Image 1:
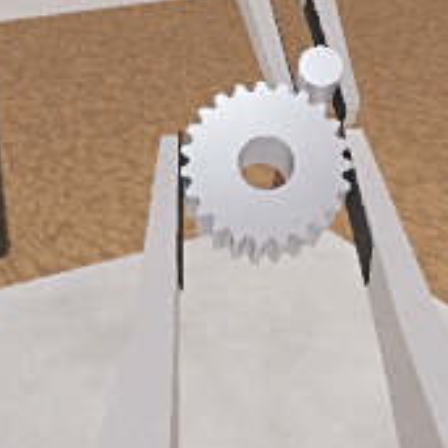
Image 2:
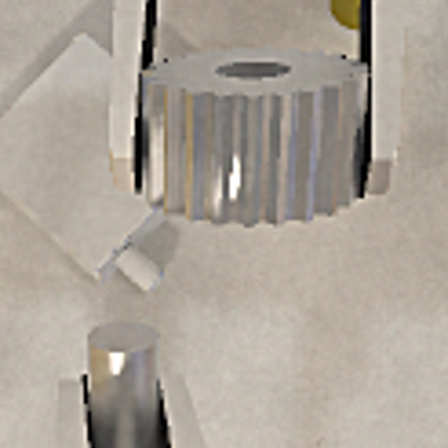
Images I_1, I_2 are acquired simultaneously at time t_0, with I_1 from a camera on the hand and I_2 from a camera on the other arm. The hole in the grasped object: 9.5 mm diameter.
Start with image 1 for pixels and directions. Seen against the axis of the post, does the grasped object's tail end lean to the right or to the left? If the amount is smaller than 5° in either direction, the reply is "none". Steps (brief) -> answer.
Leading end at [260, 187]
10 mm back along its center line: [263, 172]
If it were straight, that would be at [263, 171]
The difference has a component of 0.9 px to the right
At about 5.83 px/mm, that's 0.9 / 5.83 = 0.2 mm
Its tail end leans asin(0.2 / 10) = 1° that way, so its leading end points to the left
=> none

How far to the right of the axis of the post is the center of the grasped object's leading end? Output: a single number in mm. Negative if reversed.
-6.1

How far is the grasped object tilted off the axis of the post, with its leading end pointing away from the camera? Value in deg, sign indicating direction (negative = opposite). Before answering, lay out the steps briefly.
If it were straight, the grasped object would be seen about 17° from end-on
It's seen about 16° from end-on
Its tail end leans 17 - 16 = 1° nearer to the camera, so its leading end points further from the camera
=> +1

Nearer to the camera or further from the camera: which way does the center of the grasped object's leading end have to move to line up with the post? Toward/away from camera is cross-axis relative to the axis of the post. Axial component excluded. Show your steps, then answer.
Image 1: leading end at [260, 187], post at [320, 66]
Image 2: leading end at [248, 191], post at [123, 336]
Let g be the gap along the axis, d the offset away from image 1's camera, and s the offset to the right in image 1
s ≈ -6.1 mm
In image 1 it looks -23.9 mm out along the axis: 0.43 g + 0.9 d + 0.04 s = -23.9
In image 2 it looks 19.0 mm out along the axis: 0.9 g - 0.41 d + 0.16 s = 19.0
Solving: g = 8.4 mm, d = -30.3 mm
=> Further

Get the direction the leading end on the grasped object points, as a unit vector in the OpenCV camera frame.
[0.02, 0.27, 0.96]

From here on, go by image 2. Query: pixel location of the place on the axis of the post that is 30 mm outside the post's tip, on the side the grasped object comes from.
[121, 81]

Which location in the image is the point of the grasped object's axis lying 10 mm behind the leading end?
[251, 115]

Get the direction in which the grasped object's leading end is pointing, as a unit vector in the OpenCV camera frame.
[0.06, 0.88, 0.46]

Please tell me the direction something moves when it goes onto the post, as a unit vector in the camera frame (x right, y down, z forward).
[0.05, 0.87, 0.49]

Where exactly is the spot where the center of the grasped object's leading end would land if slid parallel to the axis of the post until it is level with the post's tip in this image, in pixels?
[246, 251]

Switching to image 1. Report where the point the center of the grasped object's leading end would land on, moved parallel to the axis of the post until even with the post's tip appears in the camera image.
[258, 200]

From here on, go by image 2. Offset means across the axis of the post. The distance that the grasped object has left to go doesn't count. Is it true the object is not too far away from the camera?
No

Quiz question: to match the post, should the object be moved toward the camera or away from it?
Toward it
